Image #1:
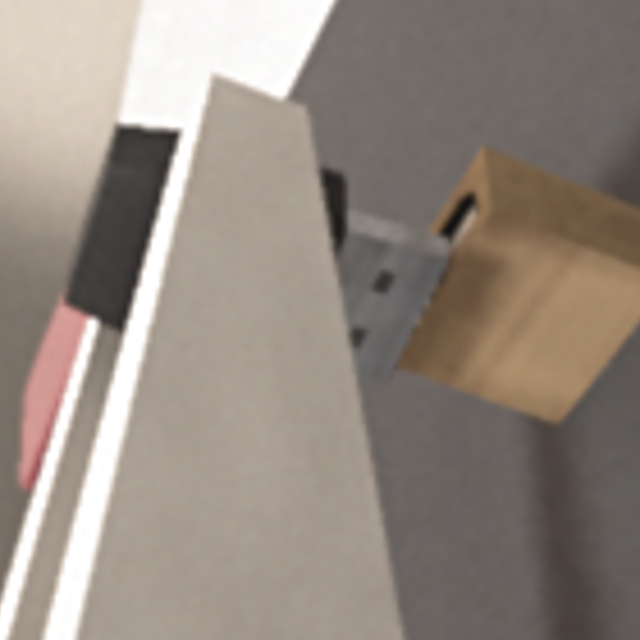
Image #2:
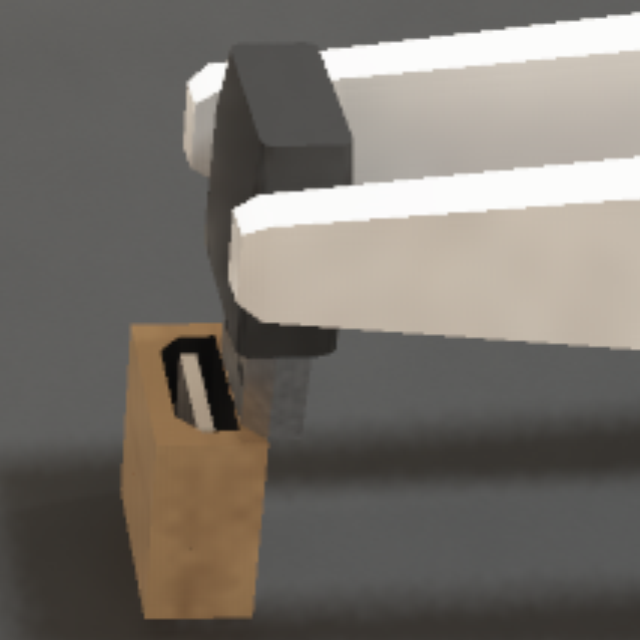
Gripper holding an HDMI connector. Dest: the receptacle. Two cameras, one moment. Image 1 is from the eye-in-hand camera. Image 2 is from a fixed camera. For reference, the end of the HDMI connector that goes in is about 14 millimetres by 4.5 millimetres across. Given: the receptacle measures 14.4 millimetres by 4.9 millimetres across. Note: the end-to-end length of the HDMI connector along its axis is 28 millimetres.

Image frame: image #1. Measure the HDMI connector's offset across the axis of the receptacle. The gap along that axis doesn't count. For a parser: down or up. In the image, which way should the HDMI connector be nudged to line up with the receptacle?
up

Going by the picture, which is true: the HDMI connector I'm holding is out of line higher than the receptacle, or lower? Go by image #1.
lower

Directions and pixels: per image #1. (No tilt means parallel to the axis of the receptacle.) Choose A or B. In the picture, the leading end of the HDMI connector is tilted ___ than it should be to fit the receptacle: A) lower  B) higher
B

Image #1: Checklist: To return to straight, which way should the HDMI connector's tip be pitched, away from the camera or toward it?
The tip should be pitched 3° away from the camera.

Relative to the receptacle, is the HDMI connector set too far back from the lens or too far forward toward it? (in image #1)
Too far forward toward the lens, 2.4 mm.

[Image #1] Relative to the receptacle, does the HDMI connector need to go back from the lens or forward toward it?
Back from the lens, 2.4 mm.

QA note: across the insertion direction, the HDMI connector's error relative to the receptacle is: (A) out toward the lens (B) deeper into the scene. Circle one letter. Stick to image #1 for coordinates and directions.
A
